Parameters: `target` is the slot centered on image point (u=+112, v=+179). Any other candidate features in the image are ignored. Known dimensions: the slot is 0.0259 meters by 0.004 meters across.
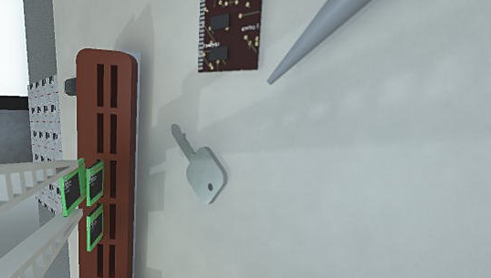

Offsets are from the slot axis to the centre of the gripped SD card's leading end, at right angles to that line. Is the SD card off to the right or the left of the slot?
It's off to the left.

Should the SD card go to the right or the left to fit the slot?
It should go to the right.

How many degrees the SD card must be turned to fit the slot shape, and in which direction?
5° clockwise

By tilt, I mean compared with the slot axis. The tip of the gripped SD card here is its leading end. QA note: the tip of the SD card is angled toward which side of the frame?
Left

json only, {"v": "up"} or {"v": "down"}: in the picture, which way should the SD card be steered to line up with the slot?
{"v": "down"}

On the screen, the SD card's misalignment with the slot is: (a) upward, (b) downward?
(a) upward

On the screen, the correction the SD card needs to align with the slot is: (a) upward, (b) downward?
(b) downward
